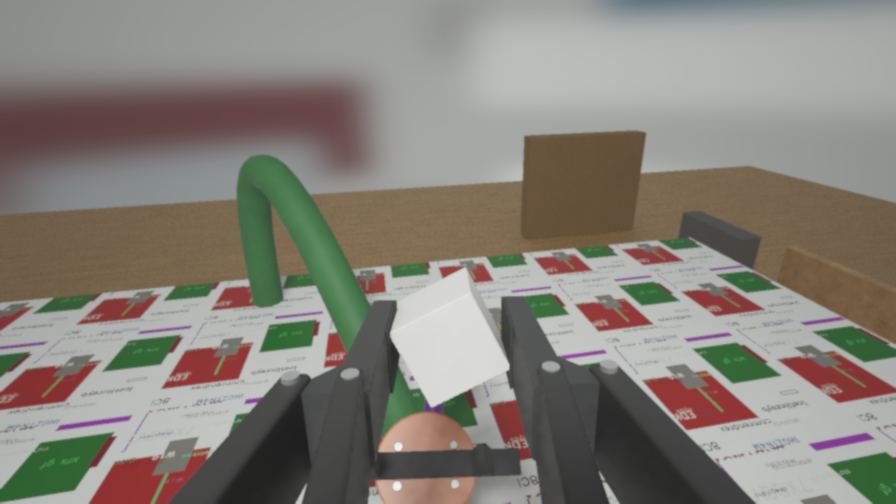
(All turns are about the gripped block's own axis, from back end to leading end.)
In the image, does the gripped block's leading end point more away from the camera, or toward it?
away
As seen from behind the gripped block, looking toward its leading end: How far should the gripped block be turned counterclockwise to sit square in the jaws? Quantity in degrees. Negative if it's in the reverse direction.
-26
